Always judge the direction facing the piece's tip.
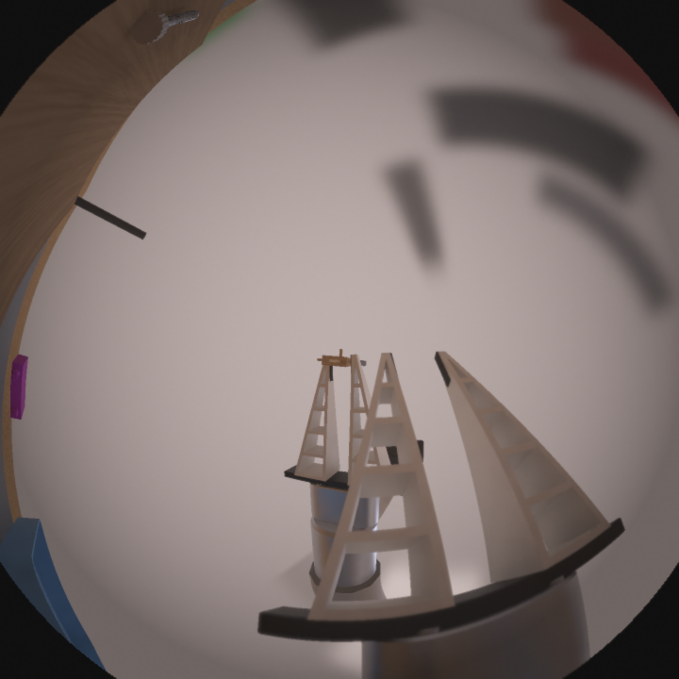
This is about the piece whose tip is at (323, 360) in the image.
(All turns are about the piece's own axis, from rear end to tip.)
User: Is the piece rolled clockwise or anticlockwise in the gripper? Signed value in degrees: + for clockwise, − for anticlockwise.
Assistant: +6.5
